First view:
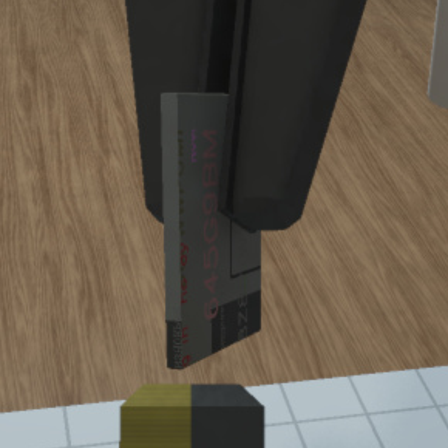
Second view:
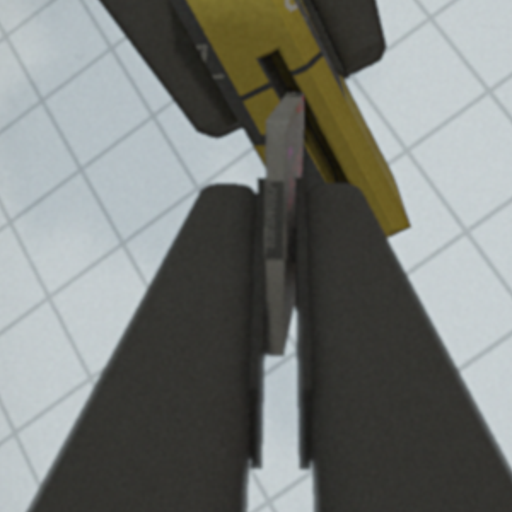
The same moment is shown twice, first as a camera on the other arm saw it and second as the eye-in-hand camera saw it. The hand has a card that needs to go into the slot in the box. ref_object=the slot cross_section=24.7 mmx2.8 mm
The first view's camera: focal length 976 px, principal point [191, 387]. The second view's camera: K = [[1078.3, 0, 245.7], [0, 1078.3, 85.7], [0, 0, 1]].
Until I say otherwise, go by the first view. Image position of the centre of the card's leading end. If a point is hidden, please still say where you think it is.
[217, 348]
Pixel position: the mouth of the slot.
[182, 389]
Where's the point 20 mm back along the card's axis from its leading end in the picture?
[216, 193]
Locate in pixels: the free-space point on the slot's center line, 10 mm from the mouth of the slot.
[182, 311]
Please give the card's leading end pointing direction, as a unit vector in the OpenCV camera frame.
[0.01, 0.96, 0.27]
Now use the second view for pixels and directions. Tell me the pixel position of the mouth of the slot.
[311, 132]
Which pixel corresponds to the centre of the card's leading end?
[294, 184]
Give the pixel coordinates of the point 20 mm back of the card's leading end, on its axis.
[283, 216]
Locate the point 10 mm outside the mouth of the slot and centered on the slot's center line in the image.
[316, 163]
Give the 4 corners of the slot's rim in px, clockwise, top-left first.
[259, 59], [278, 49], [360, 202], [341, 210]
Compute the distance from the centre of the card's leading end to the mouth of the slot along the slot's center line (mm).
5.4
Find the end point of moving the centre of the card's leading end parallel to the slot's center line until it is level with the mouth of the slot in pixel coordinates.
[292, 167]
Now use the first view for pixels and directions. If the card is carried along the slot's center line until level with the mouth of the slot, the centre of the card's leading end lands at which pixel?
[217, 390]
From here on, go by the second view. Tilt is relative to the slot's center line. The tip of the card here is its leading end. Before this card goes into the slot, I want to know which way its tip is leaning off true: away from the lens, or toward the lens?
Away from the lens
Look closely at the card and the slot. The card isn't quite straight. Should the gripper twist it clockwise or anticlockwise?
anticlockwise
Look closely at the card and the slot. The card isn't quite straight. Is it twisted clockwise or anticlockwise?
clockwise
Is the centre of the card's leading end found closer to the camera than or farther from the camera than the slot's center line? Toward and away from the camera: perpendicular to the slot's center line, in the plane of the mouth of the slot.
Farther
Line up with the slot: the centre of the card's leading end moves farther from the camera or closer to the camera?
Closer
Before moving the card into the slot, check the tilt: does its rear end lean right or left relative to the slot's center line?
Left
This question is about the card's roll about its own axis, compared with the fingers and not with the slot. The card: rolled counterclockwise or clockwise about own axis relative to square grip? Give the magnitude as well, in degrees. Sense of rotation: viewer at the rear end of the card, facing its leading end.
1° clockwise
